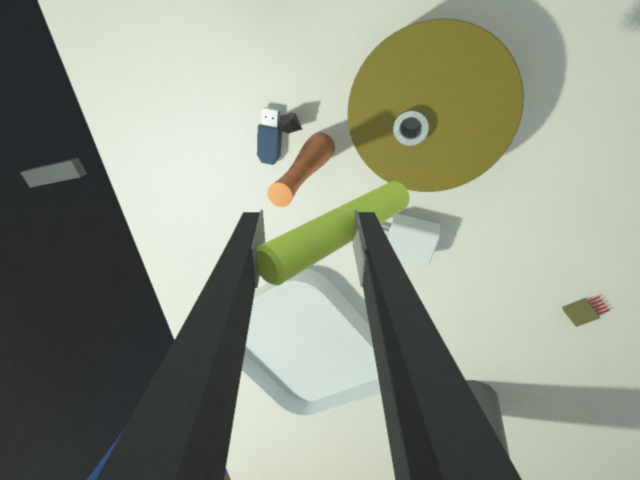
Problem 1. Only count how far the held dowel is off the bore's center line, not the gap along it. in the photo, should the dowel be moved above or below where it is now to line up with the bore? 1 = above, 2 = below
1

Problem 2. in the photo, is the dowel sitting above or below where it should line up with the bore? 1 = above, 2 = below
2

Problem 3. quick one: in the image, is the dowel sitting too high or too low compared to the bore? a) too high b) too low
b

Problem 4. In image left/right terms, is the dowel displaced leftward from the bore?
Yes

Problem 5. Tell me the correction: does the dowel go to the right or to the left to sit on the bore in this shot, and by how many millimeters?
To the right, 1.4 millimeters

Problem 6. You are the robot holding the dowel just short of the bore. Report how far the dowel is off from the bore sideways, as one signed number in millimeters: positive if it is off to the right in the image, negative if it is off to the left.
-1.4 mm

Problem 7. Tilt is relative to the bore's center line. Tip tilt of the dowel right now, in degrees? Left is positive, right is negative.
-27.7°
